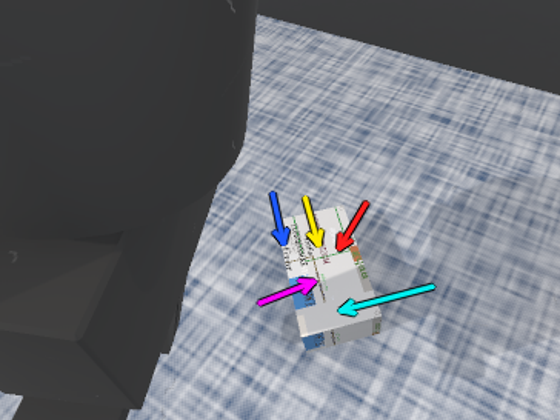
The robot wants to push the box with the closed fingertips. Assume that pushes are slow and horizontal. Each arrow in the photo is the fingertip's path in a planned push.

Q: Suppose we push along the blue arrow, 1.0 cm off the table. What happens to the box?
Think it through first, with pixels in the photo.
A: The push goes from (272, 193) to (283, 243).
In the photo, it goes mostly down.
The center of mass is at (326, 274).
The push's line passes left of the center of mass.
Pushing down, left of the center of mass, turns it counterclockwise.
Answer: It slides, and turns counterclockwise by about 10° (seen from above).
